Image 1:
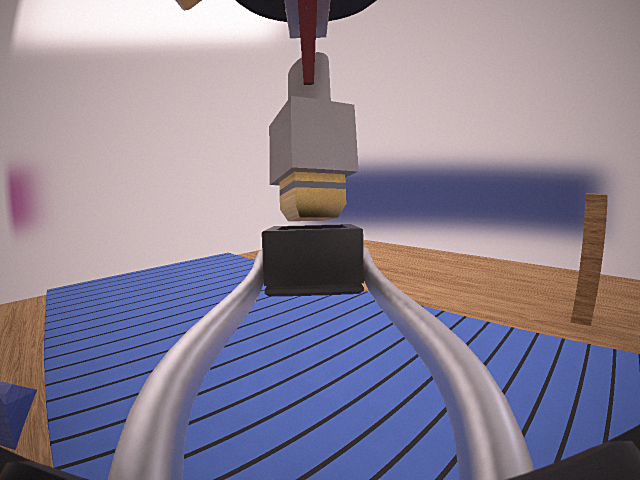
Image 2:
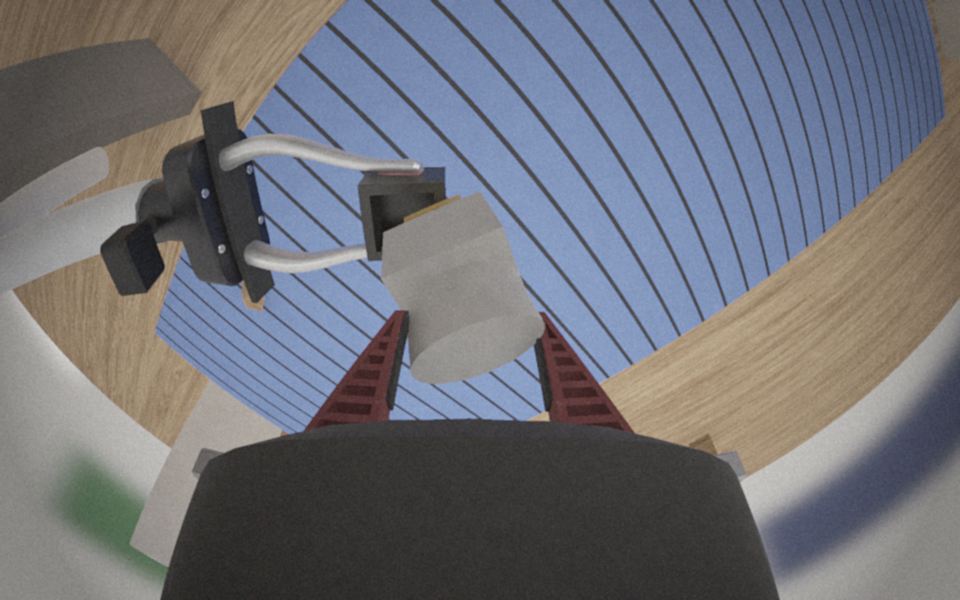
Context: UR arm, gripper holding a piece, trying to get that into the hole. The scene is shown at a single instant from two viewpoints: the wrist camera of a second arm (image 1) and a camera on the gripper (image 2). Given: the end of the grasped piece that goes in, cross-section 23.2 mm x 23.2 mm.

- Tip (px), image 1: (312, 219)
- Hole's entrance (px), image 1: (312, 227)
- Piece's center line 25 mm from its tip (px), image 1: (310, 165)
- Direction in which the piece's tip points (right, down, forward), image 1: [0.04, 1.00, -0.03]
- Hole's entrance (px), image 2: (403, 223)
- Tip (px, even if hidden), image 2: (441, 224)
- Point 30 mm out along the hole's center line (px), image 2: (395, 258)
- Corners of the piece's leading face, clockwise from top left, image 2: (413, 215), (452, 198), (467, 233), (430, 249)
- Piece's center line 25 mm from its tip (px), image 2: (449, 252)
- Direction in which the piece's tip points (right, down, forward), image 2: [-0.21, -0.59, 0.78]
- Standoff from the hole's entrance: 3 mm
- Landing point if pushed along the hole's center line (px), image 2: (441, 222)
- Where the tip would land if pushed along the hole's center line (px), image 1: (312, 225)
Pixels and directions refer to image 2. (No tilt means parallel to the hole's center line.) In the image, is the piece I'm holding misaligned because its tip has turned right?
No
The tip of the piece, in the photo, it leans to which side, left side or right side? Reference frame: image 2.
left
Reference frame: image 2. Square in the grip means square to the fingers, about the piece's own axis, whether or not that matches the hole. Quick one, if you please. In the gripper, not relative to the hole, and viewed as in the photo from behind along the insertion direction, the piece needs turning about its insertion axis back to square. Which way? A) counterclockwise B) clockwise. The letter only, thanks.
B
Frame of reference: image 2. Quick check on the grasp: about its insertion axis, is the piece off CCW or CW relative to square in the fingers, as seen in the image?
CCW
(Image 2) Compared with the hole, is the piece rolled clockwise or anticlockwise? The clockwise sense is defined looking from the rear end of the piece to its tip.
Anticlockwise
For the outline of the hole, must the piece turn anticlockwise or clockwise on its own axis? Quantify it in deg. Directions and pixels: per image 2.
21° clockwise
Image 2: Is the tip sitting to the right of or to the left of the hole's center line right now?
Right
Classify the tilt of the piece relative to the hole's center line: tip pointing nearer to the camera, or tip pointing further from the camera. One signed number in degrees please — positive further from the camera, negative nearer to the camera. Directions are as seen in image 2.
1
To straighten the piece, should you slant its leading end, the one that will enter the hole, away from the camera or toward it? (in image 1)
away
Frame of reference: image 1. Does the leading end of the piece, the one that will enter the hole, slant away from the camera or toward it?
toward
